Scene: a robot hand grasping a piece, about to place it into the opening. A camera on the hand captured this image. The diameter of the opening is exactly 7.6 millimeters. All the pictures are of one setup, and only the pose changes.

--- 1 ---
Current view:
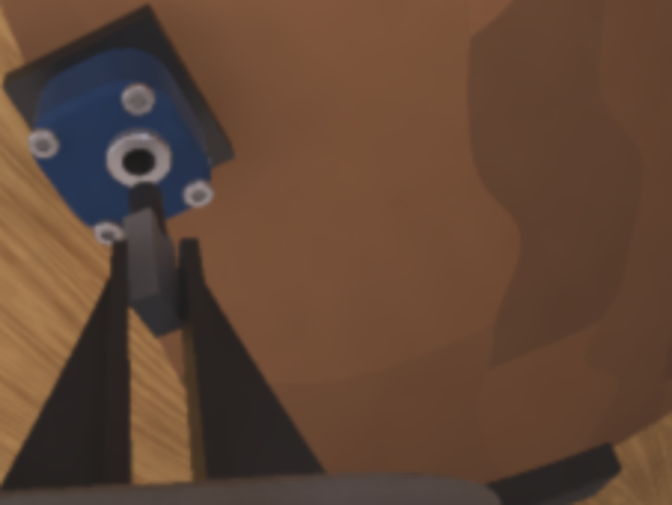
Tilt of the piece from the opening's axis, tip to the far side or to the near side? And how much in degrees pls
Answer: 2 deg to the near side
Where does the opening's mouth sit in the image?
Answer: [139, 162]

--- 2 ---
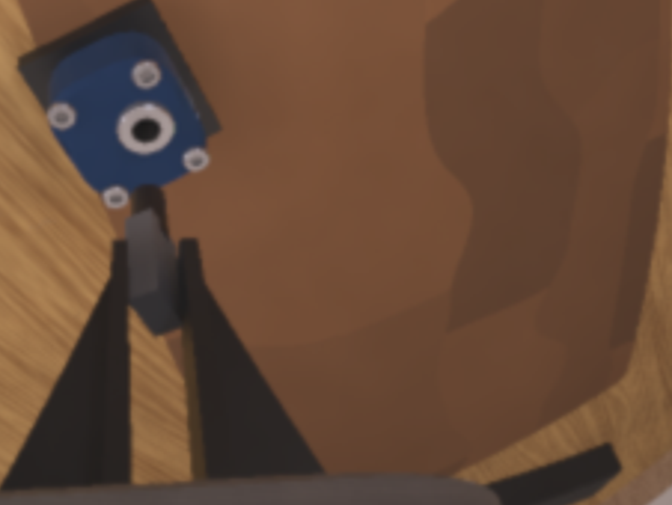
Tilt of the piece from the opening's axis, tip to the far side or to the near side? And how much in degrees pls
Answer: 1 deg to the far side
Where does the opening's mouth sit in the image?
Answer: [146, 130]

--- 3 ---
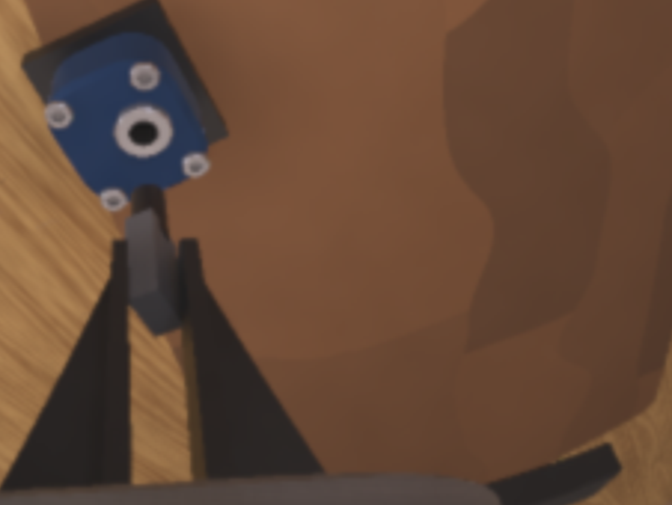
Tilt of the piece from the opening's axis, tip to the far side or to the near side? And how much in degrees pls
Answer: 0 deg
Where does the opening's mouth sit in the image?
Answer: [143, 133]

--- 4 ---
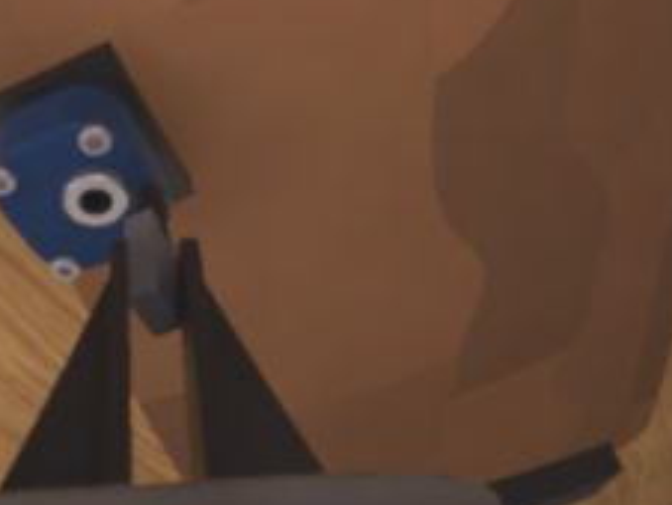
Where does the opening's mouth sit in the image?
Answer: [95, 202]

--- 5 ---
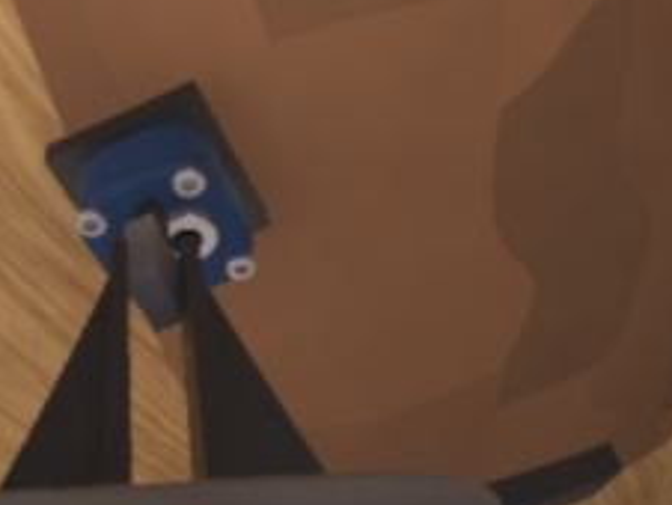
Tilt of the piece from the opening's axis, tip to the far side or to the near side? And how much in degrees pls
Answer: 10 deg to the far side
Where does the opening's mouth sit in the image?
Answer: [186, 241]

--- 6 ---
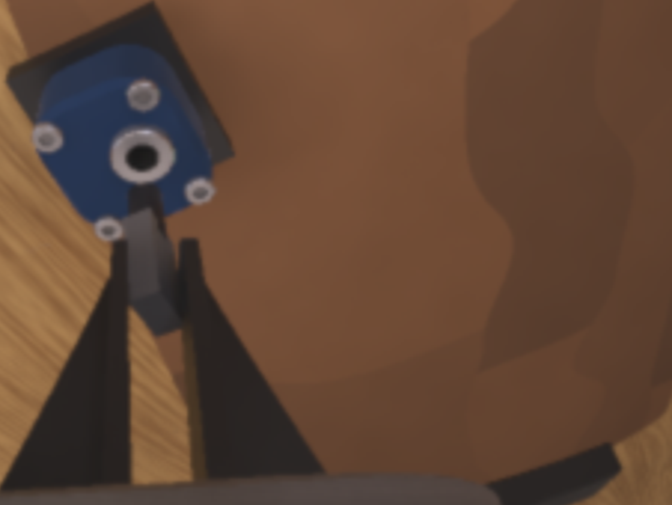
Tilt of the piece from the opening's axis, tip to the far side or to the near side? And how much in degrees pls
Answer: 1 deg to the near side
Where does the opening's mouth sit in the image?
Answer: [142, 158]

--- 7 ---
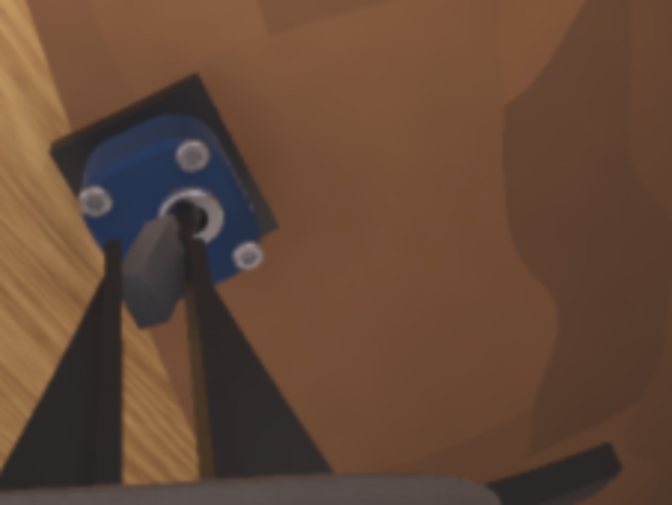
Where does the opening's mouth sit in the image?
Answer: [191, 220]

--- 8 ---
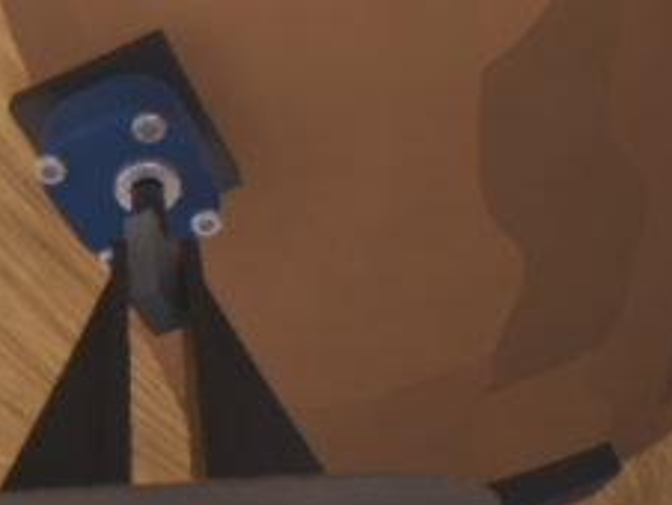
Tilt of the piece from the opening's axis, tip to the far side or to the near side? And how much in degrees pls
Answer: 0 deg
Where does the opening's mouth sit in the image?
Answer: [147, 191]
